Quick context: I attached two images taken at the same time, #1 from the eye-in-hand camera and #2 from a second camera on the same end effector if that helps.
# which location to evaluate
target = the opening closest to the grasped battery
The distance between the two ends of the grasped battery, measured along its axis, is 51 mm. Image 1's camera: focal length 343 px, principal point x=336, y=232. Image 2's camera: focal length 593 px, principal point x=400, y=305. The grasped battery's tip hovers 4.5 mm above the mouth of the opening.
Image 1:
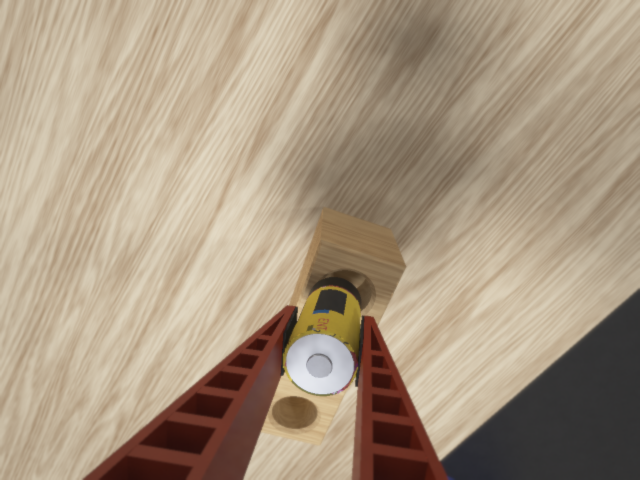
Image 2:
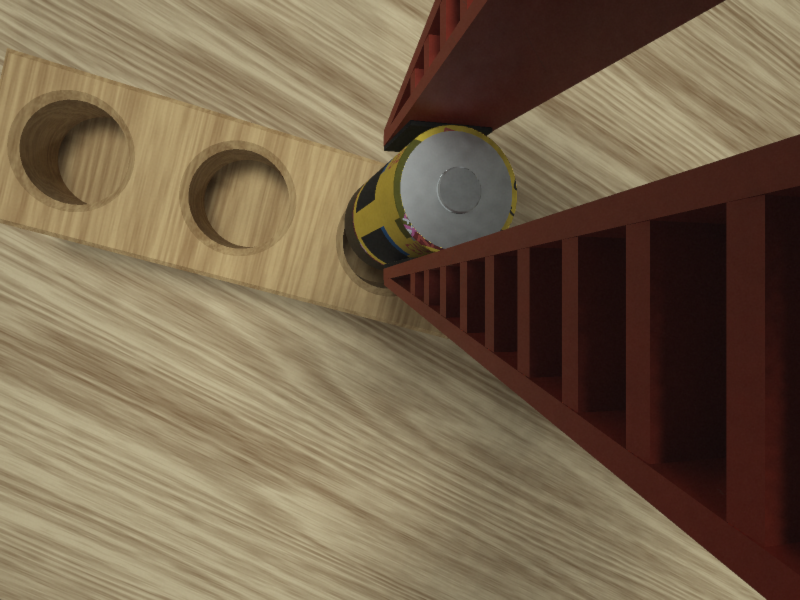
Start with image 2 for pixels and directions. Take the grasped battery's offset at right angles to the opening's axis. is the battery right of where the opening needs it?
no
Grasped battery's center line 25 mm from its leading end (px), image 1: x=328, y=327
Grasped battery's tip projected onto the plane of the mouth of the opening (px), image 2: x=388, y=224
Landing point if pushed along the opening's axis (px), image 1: x=334, y=296
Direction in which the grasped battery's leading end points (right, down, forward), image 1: [0.10, -0.24, 0.97]
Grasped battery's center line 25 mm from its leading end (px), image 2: x=418, y=210
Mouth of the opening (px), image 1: x=344, y=296
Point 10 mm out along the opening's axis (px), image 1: x=345, y=307
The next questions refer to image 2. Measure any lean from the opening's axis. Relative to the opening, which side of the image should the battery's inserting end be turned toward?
Right
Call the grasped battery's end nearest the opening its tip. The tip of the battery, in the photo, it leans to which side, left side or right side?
left
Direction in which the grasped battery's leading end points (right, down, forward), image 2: [-0.28, 0.00, 0.96]
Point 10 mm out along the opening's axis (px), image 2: x=395, y=242
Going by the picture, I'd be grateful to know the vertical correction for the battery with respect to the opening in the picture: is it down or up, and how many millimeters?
Down, 4.9 mm
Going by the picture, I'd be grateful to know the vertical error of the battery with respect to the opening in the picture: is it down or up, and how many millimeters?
Up, 4.9 mm
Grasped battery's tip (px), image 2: x=390, y=224
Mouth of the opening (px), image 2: x=390, y=242
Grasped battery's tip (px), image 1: x=334, y=301
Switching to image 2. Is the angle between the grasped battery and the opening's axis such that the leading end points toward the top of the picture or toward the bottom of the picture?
Down
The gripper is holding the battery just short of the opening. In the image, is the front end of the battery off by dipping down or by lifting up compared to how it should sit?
down
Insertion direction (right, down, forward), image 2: [-0.14, -0.12, 0.98]
